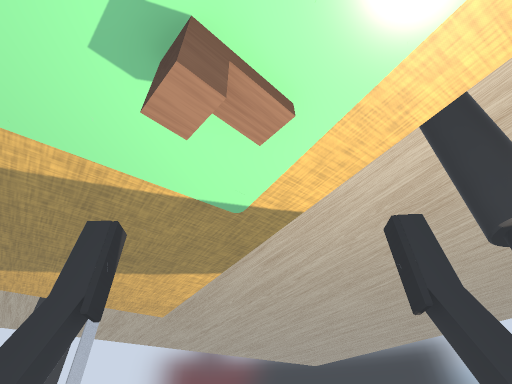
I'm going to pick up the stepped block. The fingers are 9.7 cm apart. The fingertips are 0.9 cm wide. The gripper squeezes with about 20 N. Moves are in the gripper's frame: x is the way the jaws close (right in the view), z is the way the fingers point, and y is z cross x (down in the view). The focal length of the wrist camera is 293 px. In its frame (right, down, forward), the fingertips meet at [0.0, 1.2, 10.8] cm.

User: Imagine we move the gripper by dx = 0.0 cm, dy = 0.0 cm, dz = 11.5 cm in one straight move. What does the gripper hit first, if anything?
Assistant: The stepped block
